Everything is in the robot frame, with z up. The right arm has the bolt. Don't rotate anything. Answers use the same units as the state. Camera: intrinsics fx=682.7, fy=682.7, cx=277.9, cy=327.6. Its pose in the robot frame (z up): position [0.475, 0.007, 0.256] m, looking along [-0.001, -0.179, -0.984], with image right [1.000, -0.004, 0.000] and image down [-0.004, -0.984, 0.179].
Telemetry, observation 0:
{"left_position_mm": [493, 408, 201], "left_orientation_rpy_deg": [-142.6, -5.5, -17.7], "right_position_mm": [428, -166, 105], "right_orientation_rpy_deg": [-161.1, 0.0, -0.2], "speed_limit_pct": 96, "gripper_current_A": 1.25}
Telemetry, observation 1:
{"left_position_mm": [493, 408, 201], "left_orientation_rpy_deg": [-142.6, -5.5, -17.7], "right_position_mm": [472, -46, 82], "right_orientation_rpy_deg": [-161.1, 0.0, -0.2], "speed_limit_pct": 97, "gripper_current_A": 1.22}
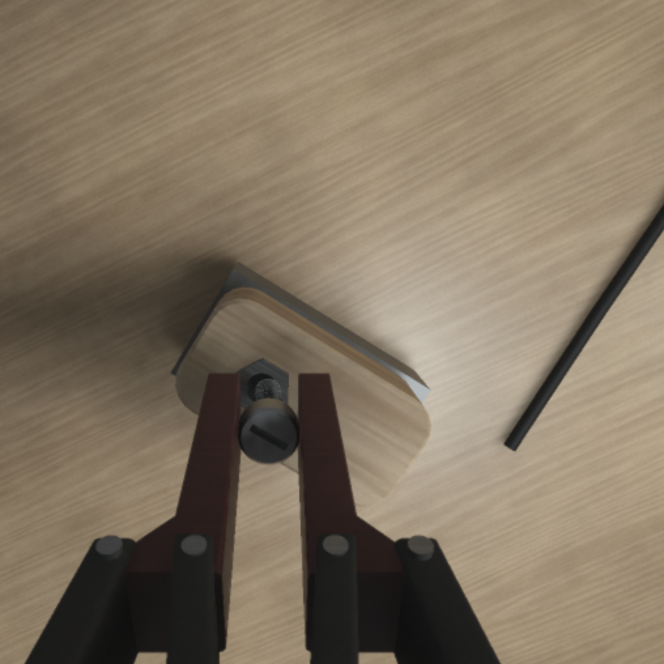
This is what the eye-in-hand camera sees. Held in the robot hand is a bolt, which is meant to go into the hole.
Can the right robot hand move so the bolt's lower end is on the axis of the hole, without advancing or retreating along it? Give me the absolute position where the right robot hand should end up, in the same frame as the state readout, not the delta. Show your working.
Now at [472, -46, 82]
Move by [-2, 0, 0]
x: 472 - 2 = 470
y: -46 + 0 = -46
z: 82 + 0 = 82
Answer: [470, -46, 82]
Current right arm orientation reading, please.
[-161.1, 0.0, -0.2]
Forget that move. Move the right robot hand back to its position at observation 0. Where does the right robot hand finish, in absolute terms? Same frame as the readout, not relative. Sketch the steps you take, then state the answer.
Now at [472, -46, 82]
Move by [-44, -120, 23]
x: 472 - 44 = 428
y: -46 - 120 = -166
z: 82 + 23 = 105
Answer: [428, -166, 105]
